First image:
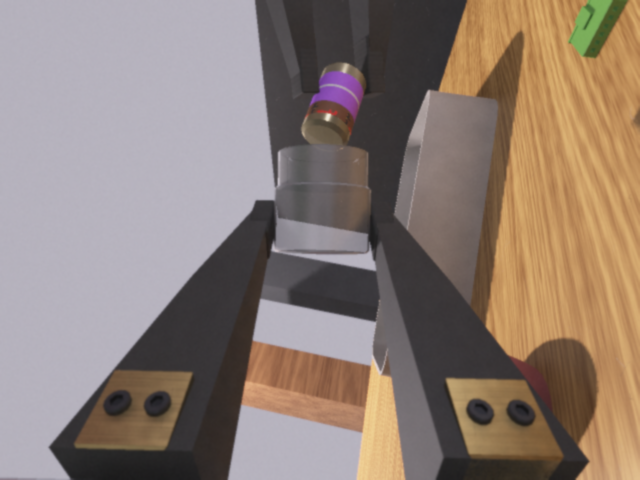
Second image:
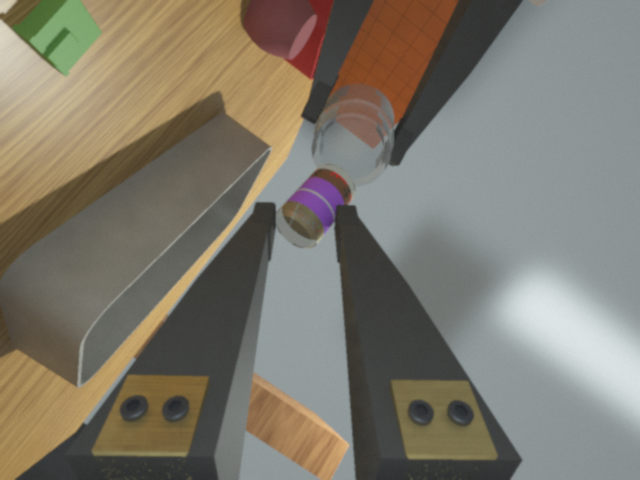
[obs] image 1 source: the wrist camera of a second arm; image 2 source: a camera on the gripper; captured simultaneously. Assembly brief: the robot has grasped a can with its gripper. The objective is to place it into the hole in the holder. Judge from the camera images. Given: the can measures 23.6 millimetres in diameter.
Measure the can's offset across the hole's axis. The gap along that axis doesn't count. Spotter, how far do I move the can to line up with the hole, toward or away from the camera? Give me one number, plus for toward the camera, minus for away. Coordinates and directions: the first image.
+12.9 mm
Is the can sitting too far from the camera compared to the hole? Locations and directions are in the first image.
Yes
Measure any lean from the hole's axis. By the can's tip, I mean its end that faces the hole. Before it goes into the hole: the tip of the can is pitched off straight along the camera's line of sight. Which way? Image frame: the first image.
Toward the lens
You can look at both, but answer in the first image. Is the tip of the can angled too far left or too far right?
Too far left
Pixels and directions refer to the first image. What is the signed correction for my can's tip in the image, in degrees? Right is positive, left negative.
16°
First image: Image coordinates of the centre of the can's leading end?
[323, 139]
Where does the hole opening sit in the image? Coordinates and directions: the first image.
[323, 154]
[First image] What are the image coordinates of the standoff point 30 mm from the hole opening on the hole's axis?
[324, 87]
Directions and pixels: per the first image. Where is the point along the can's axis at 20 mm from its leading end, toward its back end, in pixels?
[334, 107]
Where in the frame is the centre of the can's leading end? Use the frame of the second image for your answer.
[337, 181]
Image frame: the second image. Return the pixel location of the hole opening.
[350, 152]
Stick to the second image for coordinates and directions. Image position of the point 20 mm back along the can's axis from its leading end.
[316, 205]
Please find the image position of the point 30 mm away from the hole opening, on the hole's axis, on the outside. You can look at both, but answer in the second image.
[344, 180]
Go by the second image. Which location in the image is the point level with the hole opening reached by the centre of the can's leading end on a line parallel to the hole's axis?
[339, 172]
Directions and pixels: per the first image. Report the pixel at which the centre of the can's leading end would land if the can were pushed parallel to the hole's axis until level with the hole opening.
[322, 159]
